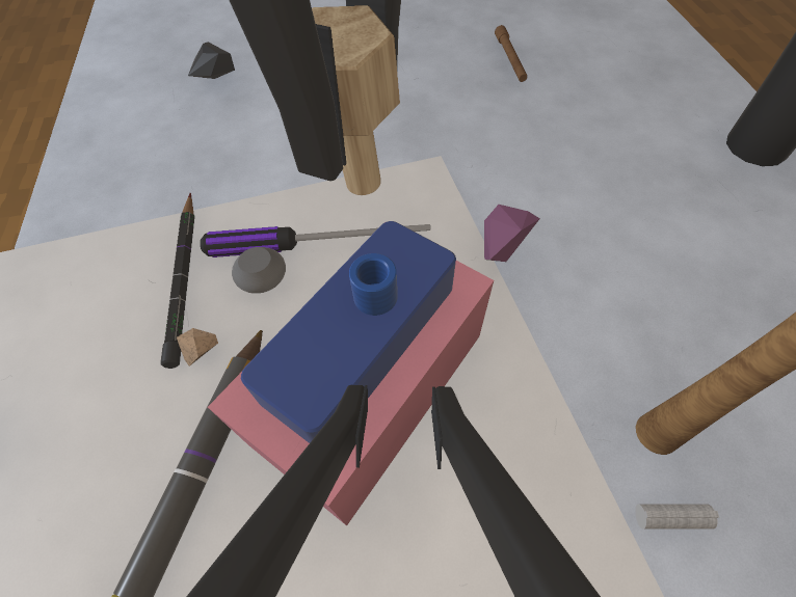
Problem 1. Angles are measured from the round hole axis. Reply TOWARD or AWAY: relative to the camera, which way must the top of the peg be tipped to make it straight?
AWAY
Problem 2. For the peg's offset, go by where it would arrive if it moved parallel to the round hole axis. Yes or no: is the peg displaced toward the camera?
No
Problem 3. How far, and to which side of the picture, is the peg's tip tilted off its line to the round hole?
4° to the right
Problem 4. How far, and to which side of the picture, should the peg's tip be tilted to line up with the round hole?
4° to the left
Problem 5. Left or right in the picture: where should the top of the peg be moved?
Right
